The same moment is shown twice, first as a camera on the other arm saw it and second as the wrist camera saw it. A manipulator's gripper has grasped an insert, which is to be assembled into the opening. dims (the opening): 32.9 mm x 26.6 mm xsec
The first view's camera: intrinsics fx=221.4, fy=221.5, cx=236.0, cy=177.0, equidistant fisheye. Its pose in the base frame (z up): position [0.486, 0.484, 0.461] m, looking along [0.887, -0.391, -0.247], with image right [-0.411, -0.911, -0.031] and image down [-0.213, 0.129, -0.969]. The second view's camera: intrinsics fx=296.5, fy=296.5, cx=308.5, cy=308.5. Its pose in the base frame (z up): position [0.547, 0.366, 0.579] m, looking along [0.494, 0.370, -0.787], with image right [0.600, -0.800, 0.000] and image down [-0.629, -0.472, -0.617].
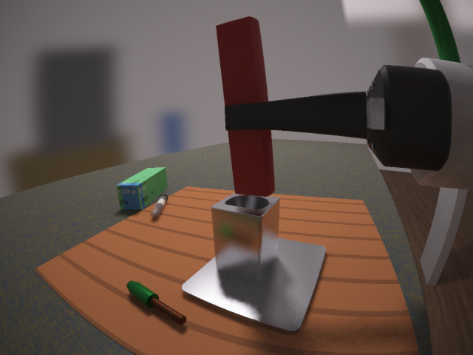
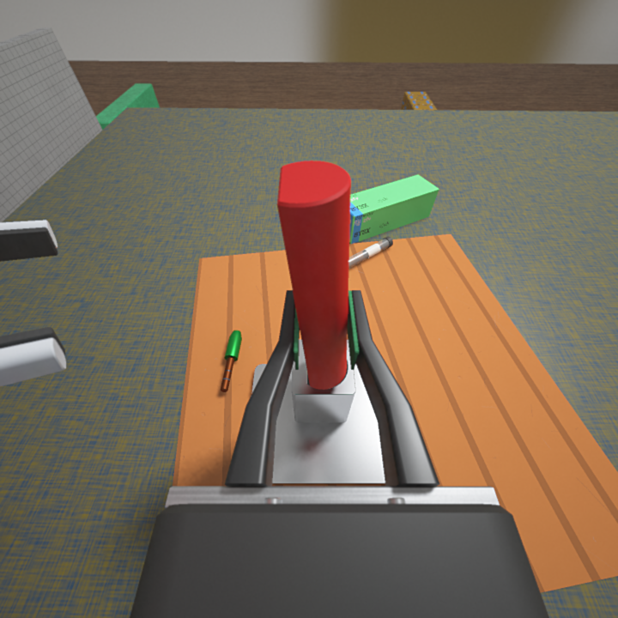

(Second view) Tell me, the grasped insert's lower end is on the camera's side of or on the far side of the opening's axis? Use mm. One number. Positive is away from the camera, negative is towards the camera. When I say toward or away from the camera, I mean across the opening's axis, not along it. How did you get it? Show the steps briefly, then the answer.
The second view: tip at (322, 368), opening at (322, 365)
The first view: tip at (255, 191), opening at (247, 202)
Let g be the gap along the axis, d the offset away from the second view's camera, and s the offset to the right in the second view
s ≈ 0.2 mm
In the second view it looks -1.8 mm out along the axis: 0.46 g + 0.89 d = -1.8
In the first view it looks 7.5 mm out along the axis: 0.94 g + 0.19 d + 0.3 s = 7.5
Solving: g = 9.3 mm, d = -6.8 mm
Answer: -6.8

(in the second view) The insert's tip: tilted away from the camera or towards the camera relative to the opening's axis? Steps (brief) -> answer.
Tip at (322, 368)
50 mm back along its center line: (318, 317)
If it were straight, that would be at (326, 320)
The difference has a component of 2.7 px away from the camera
At about 1.65 px/mm, that's 2.7 / 1.65 = 1.6 mm
Its back end leans asin(1.6 / 50) = 2° that way, so its tip points towards the camera
Answer: towards

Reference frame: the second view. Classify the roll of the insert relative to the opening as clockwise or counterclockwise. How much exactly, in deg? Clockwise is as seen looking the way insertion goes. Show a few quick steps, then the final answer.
Across its tip, its midline runs from (305, 369) to (339, 367)
Matched to the opening, that would run from (305, 368) to (340, 367)
So it's rolled about 1° counterclockwise
Answer: counterclockwise, 1°

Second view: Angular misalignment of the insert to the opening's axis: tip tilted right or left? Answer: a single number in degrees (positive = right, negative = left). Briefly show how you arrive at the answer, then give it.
Tip at (322, 368)
50 mm back along its center line: (318, 317)
If it were straight, that would be at (326, 320)
The difference has a component of 9.0 px left
At about 2.04 px/mm, that's 9.0 / 2.04 = 4.4 mm
Its back end leans asin(4.4 / 50) = 5° that way, so its tip points right
Answer: 5

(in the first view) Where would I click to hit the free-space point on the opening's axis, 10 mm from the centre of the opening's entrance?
(246, 189)

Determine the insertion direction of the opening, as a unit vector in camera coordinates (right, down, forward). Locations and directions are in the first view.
[0.03, 0.97, 0.25]

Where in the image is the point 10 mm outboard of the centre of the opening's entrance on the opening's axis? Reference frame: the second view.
(323, 357)

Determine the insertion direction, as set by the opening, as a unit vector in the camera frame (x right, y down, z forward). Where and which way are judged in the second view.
[0.00, 0.62, 0.79]

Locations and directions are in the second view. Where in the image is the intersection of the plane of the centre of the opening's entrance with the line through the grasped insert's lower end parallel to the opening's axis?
(322, 374)

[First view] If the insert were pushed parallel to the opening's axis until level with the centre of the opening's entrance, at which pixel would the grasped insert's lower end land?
(255, 203)
